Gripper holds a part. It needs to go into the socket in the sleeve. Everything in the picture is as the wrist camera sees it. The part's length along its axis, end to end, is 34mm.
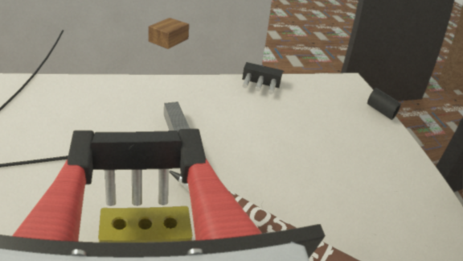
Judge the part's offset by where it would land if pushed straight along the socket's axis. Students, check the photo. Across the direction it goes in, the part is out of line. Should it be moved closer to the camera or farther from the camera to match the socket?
Closer

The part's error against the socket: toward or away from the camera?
Away

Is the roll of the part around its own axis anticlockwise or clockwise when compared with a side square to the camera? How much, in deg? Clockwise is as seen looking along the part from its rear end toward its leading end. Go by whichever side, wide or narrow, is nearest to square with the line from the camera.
0°

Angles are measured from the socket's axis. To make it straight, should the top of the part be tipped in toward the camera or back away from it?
It should be tipped 21 degrees in toward the camera.

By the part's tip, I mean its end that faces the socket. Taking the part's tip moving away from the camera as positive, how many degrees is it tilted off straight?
-21°
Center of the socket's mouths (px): [145, 223]
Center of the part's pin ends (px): [137, 203]
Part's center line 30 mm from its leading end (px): [136, 143]
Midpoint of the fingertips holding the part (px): [136, 139]
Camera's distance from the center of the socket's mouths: 16.6 cm

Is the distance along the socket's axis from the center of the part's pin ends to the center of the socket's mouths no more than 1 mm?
No
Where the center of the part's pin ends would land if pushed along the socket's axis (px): [137, 215]
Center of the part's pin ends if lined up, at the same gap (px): [145, 211]
